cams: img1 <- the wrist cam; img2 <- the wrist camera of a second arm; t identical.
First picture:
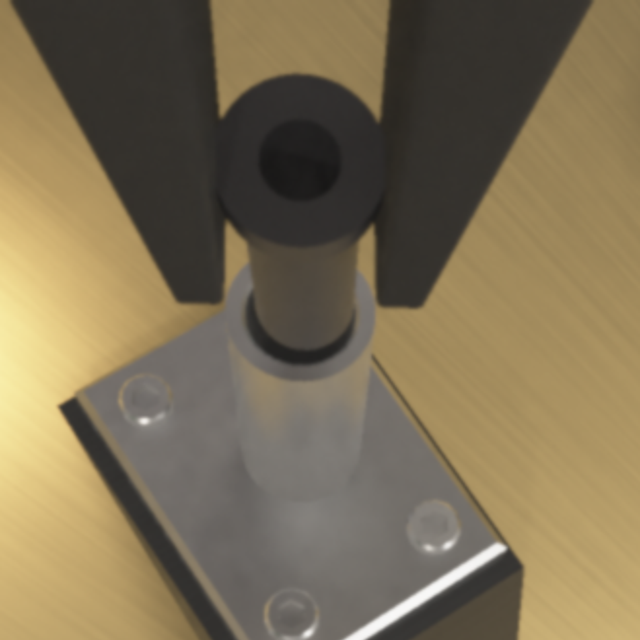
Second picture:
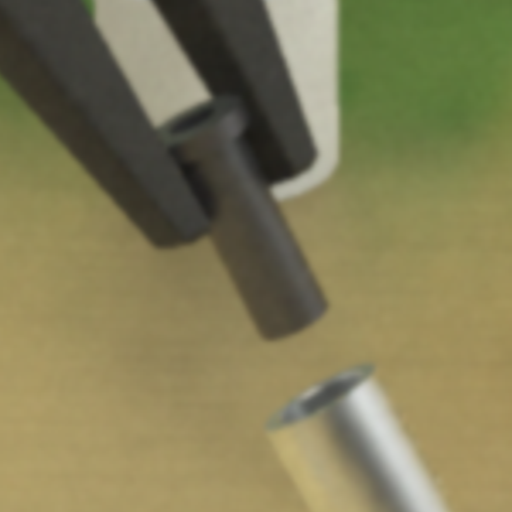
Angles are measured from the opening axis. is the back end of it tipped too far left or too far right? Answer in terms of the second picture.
right

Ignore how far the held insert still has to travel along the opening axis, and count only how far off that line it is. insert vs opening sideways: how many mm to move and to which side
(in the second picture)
1.5 mm, left

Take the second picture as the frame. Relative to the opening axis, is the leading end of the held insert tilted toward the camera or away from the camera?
away

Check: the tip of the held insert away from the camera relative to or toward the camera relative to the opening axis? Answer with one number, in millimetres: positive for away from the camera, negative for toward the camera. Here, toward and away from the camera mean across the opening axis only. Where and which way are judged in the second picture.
-3.5

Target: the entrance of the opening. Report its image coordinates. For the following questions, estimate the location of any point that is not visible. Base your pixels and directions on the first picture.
(300, 311)

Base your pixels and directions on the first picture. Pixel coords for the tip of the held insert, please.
(304, 300)

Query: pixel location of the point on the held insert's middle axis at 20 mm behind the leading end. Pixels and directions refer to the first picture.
(300, 171)

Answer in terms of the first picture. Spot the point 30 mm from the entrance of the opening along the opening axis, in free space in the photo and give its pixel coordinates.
(300, 32)

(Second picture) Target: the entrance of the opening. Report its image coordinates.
(319, 397)

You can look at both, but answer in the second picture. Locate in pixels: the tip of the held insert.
(294, 319)

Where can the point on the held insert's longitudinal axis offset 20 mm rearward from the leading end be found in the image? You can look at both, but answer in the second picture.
(198, 133)

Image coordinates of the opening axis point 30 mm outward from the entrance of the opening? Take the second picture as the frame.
(162, 121)

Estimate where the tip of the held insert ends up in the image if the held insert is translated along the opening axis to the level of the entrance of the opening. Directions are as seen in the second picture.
(337, 396)

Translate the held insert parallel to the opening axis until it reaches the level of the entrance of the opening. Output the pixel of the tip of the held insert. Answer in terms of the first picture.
(304, 356)
